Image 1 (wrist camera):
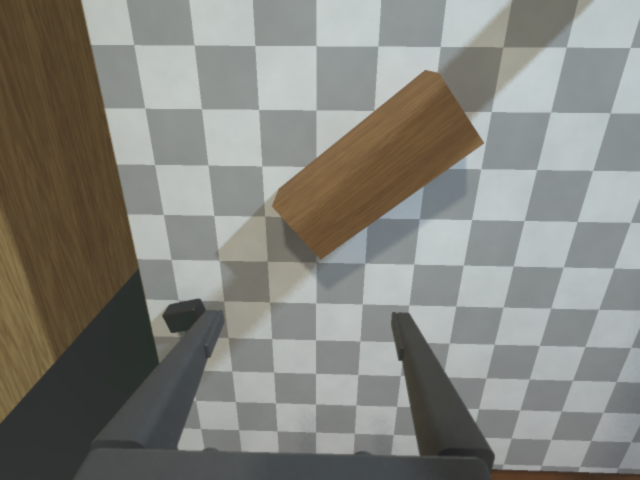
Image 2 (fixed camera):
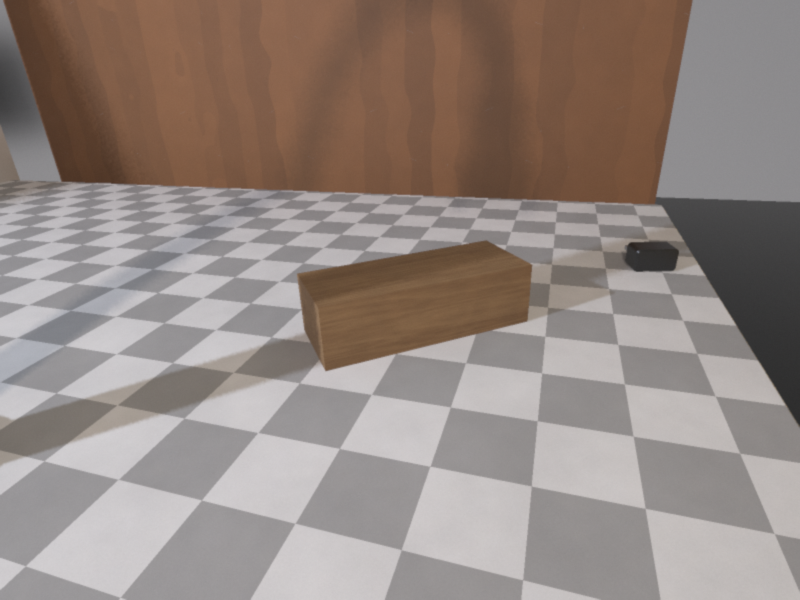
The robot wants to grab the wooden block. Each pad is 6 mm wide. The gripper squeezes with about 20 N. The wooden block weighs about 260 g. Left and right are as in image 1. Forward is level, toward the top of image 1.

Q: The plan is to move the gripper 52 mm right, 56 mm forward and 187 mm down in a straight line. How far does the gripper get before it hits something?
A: About 183 mm
